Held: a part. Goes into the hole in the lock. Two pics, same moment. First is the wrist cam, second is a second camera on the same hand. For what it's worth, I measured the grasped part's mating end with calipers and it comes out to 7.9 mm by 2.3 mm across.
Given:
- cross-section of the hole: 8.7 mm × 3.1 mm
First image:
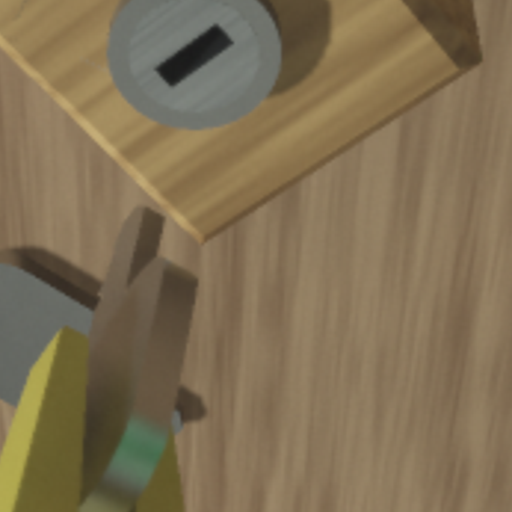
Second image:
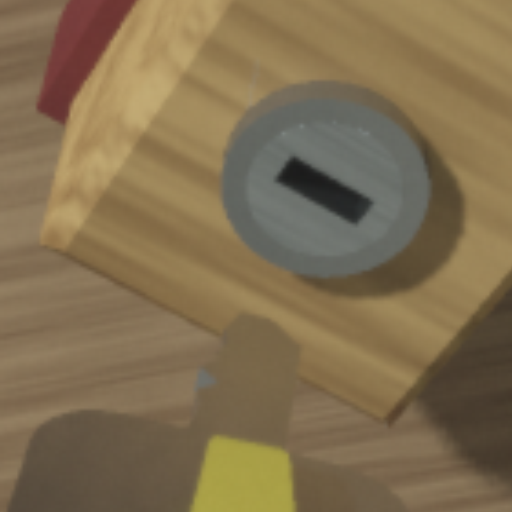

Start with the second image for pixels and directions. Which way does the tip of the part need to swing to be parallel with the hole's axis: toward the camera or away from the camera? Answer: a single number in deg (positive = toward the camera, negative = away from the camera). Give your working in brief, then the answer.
If it were straight, the part would be seen about 36° from end-on
It's seen about 32° from end-on
Its rear end leans 36 - 32 = 4° toward the camera, so its tip points away from the camera
So: 4
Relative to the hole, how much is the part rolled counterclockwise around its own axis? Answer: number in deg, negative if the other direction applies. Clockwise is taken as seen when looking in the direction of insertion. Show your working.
Across its tip, its midline runs from (238, 323) to (267, 330)
Matched to the hole, that would run from (240, 319) to (265, 334)
So it's rolled about 19° counterclockwise
So: 19
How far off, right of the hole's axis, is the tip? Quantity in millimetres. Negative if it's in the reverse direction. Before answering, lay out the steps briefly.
Tip at (253, 327), hole at (324, 190)
Gap along the axis ≈ 24.9 mm
Pushed straight in, it lands at (271, 158)
Its miss has a component of 56.2 px left
Scale that way ≈ 11.35 px/mm
Offset = 56.2 / 11.35 = 5.0 mm
So: -5.0
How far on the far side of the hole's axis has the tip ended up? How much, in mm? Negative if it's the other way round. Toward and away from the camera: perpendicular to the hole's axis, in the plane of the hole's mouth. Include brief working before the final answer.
The second image: tip at (253, 327), hole at (324, 190)
The first image: tip at (139, 220), hole at (193, 55)
Let g be the gap along the axis, d the offset away from the second image's camera, and s the offset to the right in the second image
s ≈ -5.0 mm
In the second image it looks 11.0 mm out along the axis: 0.54 g + 0.84 d + 0.02 s = 11.0
In the first image it looks -4.4 mm across the axis (right is positive): 0.94 d + 0.34 s = -4.4
Solving: g = 25.0 mm, d = -2.9 mm
So: -2.9
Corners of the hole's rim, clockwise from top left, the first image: (153, 68), (216, 22), (234, 42), (171, 87)
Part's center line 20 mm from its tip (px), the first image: (106, 353)
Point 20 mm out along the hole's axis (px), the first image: (187, 162)
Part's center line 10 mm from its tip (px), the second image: (239, 396)
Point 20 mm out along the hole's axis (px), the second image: (315, 325)
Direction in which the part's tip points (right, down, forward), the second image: [0.10, -0.61, 0.79]
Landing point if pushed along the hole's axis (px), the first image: (151, 83)
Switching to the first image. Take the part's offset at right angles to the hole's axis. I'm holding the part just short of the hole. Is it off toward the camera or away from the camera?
It's off away from the camera.
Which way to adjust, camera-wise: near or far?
Near.
